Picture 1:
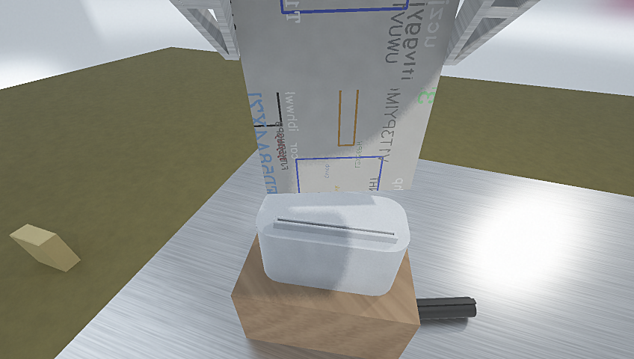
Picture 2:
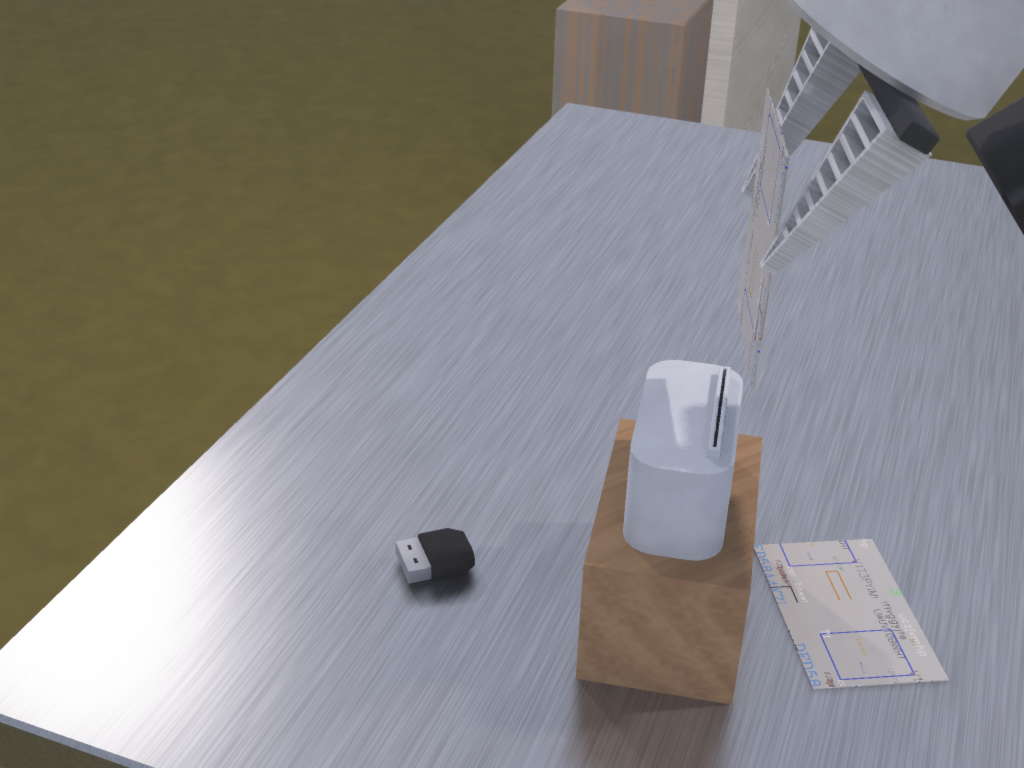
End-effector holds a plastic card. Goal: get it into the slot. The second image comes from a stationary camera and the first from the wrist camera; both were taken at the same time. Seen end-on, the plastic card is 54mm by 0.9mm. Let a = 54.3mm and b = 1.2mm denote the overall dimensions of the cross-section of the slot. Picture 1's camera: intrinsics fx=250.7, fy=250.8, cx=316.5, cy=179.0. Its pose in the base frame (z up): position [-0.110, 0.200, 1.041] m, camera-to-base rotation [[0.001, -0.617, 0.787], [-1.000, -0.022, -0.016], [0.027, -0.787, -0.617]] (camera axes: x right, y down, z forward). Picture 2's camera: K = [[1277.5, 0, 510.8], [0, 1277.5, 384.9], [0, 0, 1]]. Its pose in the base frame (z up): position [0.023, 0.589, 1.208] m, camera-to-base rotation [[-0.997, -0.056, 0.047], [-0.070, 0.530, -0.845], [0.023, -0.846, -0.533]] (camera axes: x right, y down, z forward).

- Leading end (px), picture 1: (338, 191)
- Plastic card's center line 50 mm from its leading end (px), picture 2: (763, 220)
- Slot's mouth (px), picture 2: (720, 405)
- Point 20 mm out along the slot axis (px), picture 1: (337, 193)
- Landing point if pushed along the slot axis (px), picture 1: (333, 236)
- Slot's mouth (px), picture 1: (334, 226)
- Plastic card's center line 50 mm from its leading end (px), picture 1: (343, 43)
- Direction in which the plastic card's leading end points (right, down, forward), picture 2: [-0.01, 0.82, 0.58]
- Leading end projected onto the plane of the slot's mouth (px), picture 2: (736, 407)
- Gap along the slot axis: 26.5 mm

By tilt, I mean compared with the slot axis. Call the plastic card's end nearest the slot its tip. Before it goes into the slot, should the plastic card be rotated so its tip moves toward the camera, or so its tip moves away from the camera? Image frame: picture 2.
It should be rotated so its tip moves toward the camera.

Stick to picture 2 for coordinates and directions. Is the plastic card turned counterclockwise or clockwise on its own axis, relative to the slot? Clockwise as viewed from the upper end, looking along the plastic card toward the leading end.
Counterclockwise

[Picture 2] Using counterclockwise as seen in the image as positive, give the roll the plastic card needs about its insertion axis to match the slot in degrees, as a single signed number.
-9
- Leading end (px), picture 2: (745, 345)
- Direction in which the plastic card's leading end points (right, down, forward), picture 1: [0.03, 0.79, 0.61]

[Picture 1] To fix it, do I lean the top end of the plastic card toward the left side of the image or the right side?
Right side

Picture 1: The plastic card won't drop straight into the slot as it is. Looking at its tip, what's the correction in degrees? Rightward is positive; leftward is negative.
-3°
